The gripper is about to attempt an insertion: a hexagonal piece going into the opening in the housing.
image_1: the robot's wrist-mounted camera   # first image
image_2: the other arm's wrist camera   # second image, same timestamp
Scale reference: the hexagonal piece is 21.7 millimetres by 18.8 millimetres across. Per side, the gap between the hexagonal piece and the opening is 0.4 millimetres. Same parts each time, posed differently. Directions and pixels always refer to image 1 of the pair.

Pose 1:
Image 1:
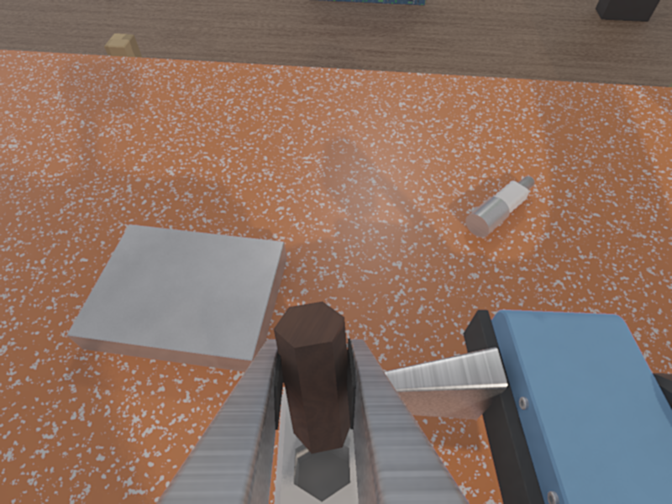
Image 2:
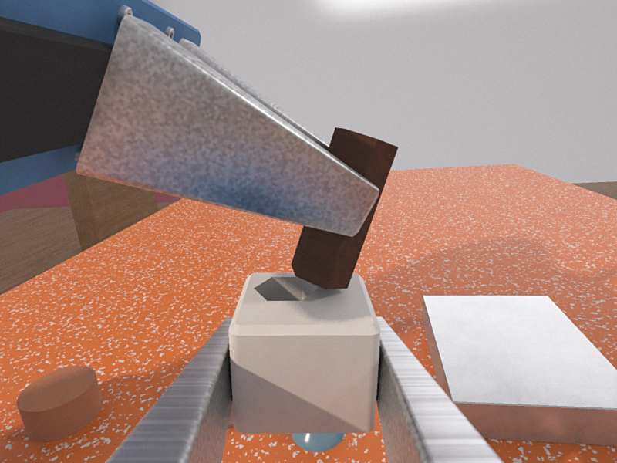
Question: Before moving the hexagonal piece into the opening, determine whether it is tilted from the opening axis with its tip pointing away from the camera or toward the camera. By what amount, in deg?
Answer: toward, 17.8°

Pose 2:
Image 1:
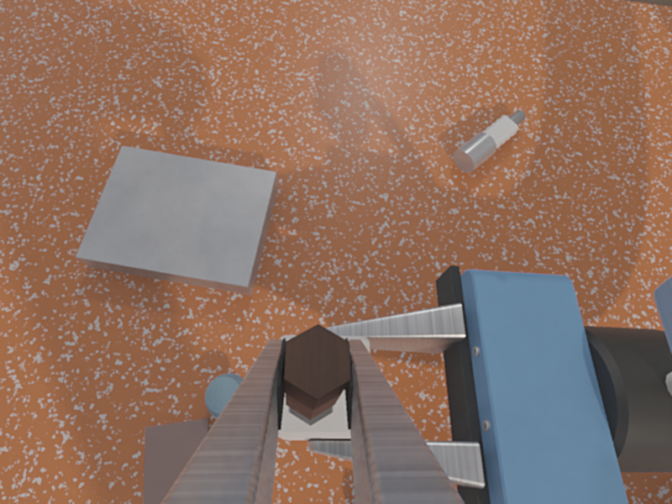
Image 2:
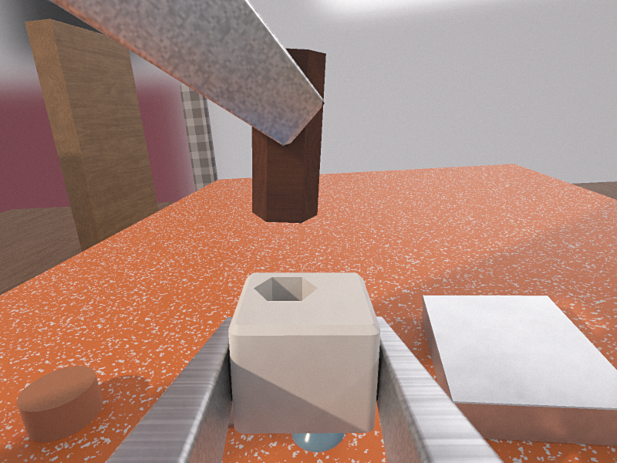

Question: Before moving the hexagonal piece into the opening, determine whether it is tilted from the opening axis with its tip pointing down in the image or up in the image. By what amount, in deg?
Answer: down, 2.3°

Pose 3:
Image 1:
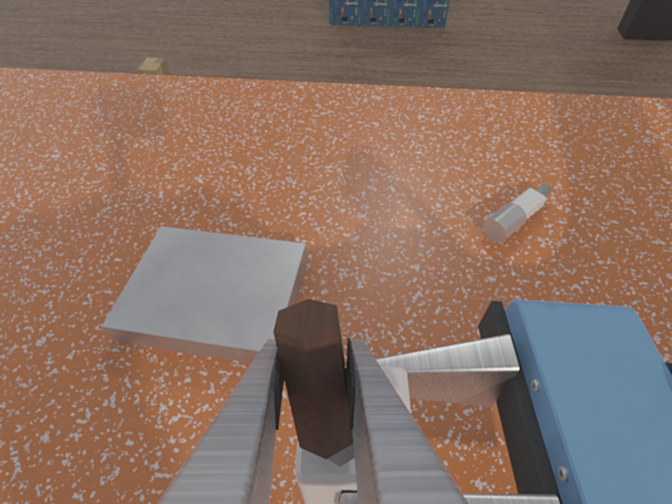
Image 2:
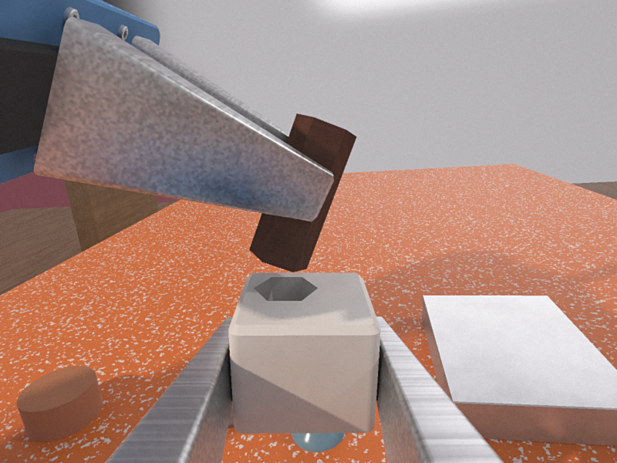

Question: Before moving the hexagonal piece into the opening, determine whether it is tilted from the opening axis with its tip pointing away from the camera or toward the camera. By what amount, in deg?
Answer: toward, 20.6°

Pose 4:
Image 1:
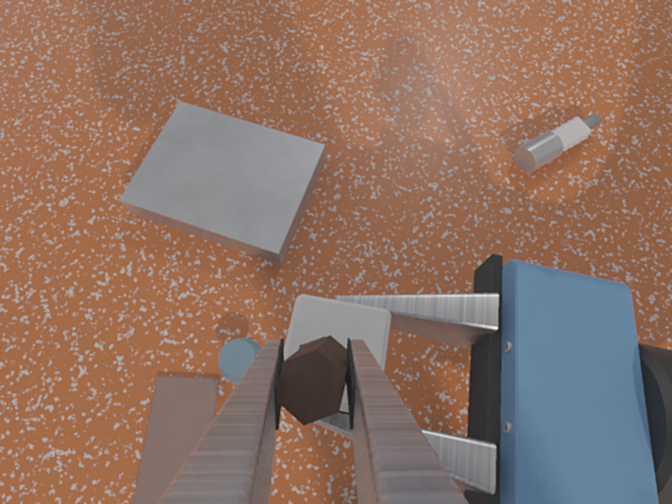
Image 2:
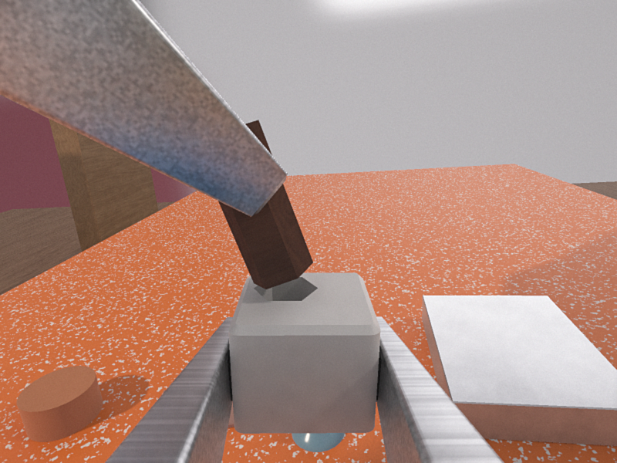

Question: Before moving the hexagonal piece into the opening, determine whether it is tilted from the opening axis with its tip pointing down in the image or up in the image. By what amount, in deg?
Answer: up, 19.7°
